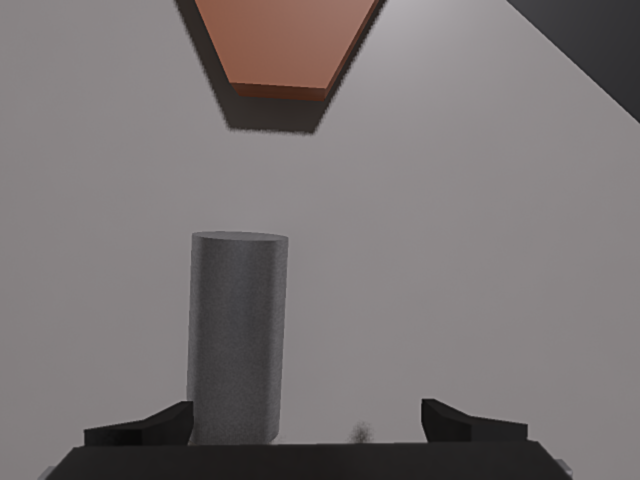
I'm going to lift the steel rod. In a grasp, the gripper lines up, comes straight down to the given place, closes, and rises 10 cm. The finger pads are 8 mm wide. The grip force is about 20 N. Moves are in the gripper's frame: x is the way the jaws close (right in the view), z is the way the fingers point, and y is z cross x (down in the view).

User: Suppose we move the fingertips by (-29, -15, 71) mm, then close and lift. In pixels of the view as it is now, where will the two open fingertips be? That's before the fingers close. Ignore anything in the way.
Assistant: (159, 314) and (321, 313)

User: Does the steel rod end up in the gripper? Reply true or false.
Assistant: true

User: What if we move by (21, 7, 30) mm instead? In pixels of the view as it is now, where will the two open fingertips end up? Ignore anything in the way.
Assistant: (267, 398) and (459, 396)
